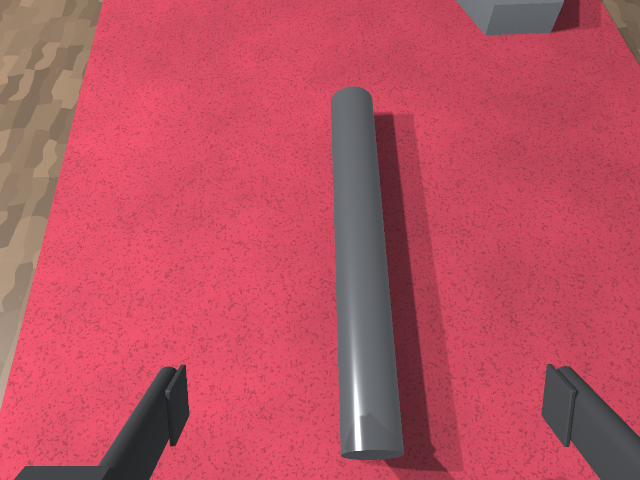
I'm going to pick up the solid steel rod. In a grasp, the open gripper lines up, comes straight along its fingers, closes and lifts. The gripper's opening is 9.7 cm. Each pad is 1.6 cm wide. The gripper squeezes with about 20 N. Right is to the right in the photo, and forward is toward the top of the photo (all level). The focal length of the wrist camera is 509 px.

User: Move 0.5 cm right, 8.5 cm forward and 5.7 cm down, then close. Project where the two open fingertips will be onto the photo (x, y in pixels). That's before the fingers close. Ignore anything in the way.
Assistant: (252, 237) and (466, 236)

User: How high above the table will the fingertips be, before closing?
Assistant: 3.0 cm

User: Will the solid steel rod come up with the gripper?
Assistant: No

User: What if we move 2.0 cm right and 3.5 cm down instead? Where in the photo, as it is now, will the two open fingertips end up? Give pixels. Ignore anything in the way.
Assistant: (272, 418) and (565, 418)

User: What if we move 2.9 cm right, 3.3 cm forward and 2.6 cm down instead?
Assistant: (300, 315) and (579, 315)

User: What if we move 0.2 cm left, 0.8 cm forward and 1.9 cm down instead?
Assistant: (199, 381) and (510, 381)

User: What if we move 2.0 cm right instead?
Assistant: (261, 387) and (617, 387)
